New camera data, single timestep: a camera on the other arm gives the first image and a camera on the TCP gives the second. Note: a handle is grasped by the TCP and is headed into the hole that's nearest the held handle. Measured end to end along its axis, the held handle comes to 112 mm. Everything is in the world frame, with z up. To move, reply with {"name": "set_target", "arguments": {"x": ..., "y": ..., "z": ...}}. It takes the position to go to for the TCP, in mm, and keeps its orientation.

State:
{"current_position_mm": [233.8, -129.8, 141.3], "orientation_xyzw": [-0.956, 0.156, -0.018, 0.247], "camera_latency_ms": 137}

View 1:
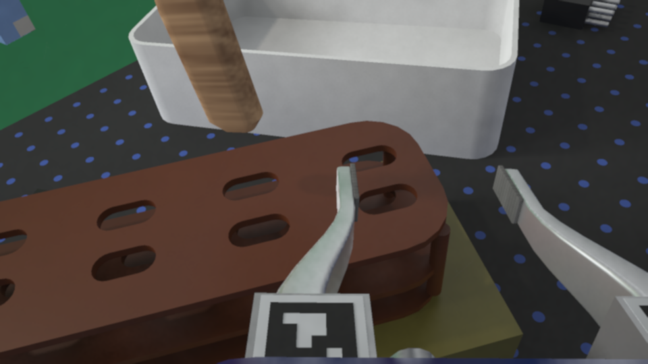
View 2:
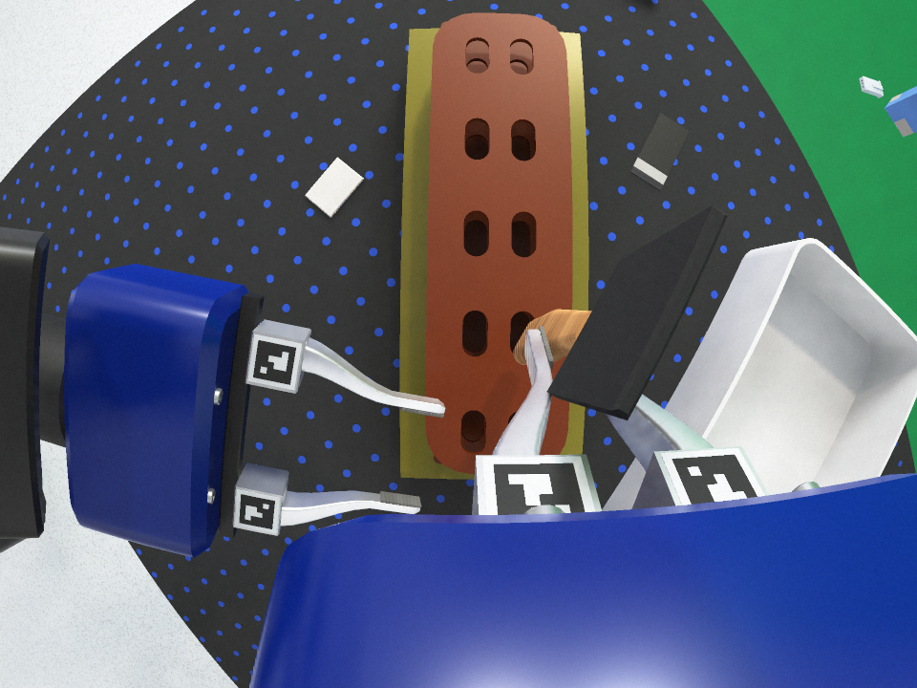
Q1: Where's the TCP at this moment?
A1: [233.8, -129.8, 141.3]
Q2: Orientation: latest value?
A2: [-0.956, 0.156, -0.018, 0.247]
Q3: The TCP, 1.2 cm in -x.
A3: {"name": "set_target", "arguments": {"x": 221.8, "y": -129.8, "z": 141.3}}
